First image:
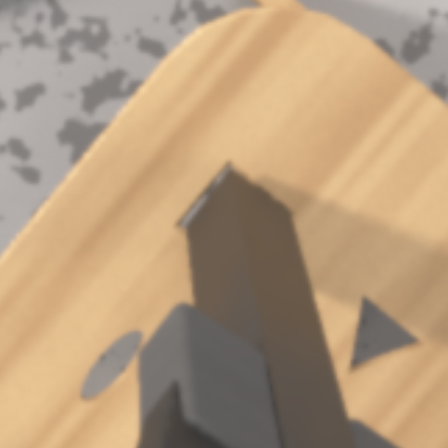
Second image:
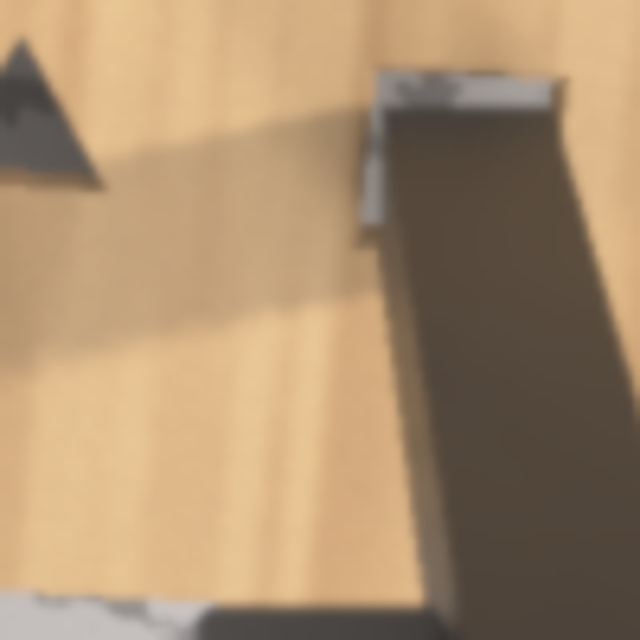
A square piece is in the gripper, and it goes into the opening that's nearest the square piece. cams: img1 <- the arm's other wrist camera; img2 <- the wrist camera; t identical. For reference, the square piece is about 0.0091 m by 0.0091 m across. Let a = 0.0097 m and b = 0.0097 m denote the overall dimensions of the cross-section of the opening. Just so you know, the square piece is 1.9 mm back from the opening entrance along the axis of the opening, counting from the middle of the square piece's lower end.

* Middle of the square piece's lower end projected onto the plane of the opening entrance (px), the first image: [235, 214]
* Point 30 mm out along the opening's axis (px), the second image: [507, 424]
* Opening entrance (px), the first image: [234, 220]

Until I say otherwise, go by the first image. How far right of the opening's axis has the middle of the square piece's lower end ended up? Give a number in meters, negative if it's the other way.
0.000
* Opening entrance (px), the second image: [458, 162]
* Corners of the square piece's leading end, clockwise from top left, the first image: [229, 167], [290, 209], [245, 267], [185, 225]
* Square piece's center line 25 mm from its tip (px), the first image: [250, 286]

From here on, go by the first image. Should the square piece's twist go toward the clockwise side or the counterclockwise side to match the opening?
clockwise

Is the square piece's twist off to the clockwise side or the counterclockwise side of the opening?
counterclockwise
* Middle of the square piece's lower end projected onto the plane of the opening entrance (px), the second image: [463, 174]
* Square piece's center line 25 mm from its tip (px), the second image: [497, 343]
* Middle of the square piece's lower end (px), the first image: [237, 217]

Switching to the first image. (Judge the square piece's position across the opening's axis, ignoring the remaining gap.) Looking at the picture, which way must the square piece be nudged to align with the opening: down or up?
Down
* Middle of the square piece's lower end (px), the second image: [465, 188]
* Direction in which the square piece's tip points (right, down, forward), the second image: [0.00, -0.22, 0.97]
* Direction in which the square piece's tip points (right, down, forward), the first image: [0.00, -0.22, 0.97]
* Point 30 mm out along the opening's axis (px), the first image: [266, 273]

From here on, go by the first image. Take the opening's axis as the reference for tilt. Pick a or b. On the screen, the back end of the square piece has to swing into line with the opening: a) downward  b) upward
b

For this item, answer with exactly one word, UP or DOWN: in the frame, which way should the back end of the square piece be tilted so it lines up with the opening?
UP

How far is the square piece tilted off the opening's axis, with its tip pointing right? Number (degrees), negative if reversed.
3
